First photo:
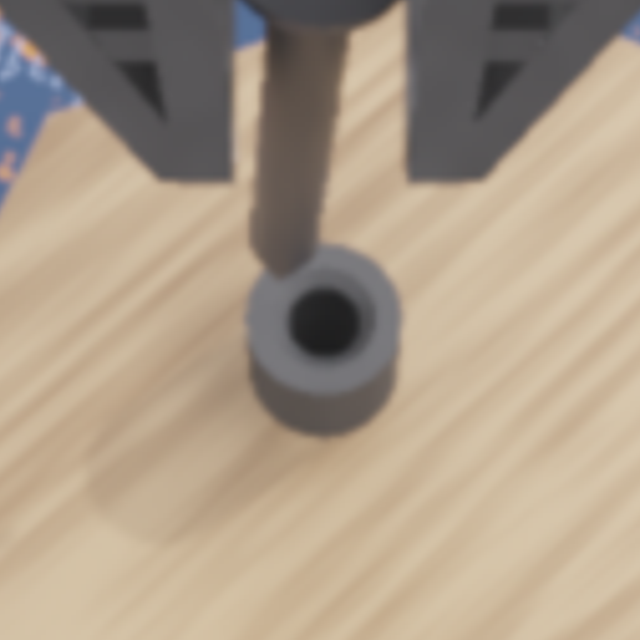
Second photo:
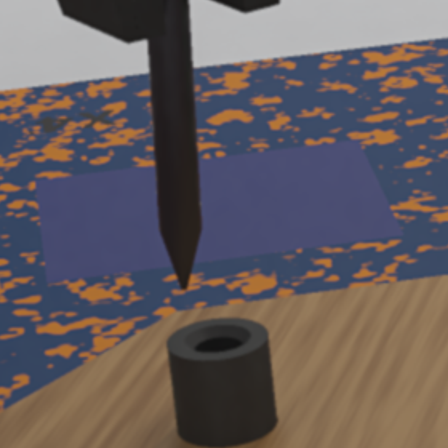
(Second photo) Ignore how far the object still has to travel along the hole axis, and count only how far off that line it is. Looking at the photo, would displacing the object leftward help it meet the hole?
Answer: No

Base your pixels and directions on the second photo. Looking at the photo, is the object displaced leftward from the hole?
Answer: Yes

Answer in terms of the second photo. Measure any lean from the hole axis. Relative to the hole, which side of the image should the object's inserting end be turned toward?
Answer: Right

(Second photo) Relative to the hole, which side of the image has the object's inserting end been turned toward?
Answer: Left

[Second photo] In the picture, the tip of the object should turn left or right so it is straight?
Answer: right

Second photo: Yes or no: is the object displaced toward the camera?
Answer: Yes
